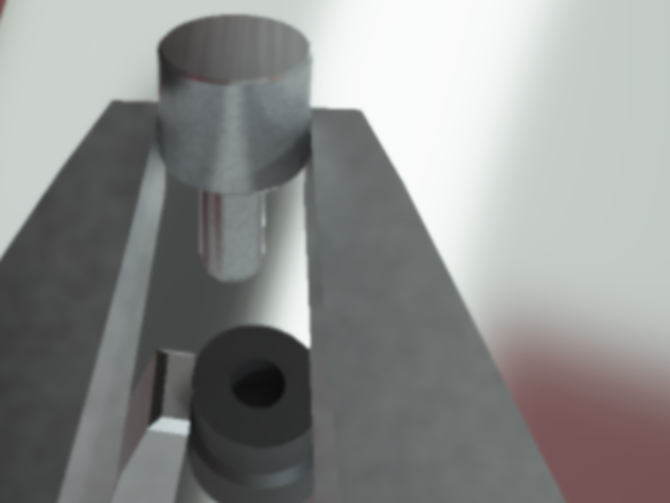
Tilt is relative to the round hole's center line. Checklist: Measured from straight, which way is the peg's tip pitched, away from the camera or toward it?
The tip is pitched 14° toward the camera.

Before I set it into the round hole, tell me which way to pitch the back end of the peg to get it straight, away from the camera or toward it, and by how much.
Toward the camera by 14°

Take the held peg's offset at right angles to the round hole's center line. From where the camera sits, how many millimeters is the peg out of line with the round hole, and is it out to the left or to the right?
4 mm, to the left

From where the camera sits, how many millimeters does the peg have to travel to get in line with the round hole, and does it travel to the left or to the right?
4 mm, to the right
